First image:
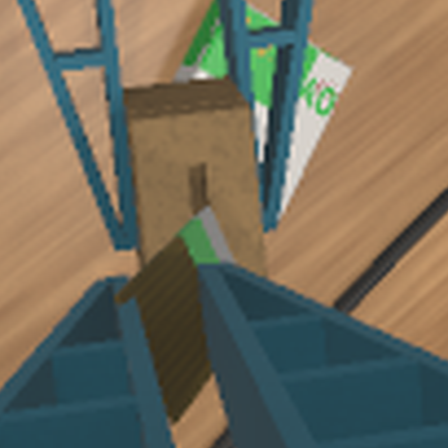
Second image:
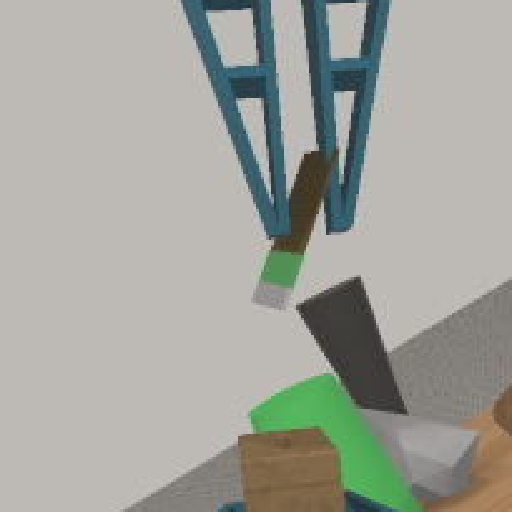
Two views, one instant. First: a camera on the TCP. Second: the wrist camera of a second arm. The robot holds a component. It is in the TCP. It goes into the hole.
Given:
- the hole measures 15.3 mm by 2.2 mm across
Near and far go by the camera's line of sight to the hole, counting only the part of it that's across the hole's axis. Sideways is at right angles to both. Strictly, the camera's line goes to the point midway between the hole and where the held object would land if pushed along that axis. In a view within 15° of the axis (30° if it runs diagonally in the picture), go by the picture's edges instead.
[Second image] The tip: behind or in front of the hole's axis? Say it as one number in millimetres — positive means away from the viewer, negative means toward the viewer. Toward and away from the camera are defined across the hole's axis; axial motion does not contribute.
-2
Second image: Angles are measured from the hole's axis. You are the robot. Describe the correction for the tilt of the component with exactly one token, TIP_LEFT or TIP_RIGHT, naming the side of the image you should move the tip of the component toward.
TIP_RIGHT
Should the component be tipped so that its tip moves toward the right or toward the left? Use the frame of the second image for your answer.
Its tip should move toward the right.
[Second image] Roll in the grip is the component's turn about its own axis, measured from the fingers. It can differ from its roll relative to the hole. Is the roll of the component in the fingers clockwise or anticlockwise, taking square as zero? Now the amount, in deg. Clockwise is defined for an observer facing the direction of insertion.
Anticlockwise, 19°
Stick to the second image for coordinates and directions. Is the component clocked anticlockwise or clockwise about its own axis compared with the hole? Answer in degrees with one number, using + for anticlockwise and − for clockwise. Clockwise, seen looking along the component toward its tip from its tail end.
+19
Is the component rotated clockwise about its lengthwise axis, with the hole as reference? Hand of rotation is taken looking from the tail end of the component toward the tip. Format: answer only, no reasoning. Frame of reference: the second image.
No
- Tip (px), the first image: (230, 262)
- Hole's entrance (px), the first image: (201, 221)
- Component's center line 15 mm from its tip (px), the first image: (190, 308)
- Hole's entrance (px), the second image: (284, 441)
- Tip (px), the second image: (267, 306)
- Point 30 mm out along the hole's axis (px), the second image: (268, 275)
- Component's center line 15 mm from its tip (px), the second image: (295, 226)
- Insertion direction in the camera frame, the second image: [0.10, 0.99, 0.03]
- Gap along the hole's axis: 25 mm
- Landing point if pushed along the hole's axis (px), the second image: (281, 443)
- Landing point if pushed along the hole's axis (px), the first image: (205, 206)
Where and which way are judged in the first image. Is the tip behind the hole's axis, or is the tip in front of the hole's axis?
In front
